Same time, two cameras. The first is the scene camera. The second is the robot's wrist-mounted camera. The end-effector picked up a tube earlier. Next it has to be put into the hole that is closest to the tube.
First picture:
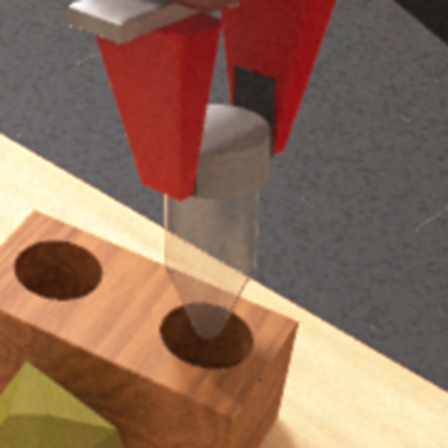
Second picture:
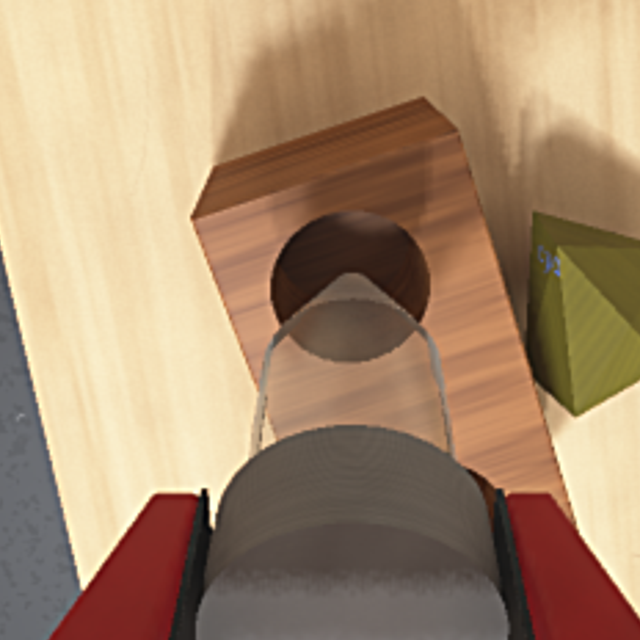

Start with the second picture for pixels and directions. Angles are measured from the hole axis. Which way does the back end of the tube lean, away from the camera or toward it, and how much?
Away from the camera, 11 degrees.

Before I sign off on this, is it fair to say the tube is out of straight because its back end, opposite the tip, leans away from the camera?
Yes

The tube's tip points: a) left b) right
b

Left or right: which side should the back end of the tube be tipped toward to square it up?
Right
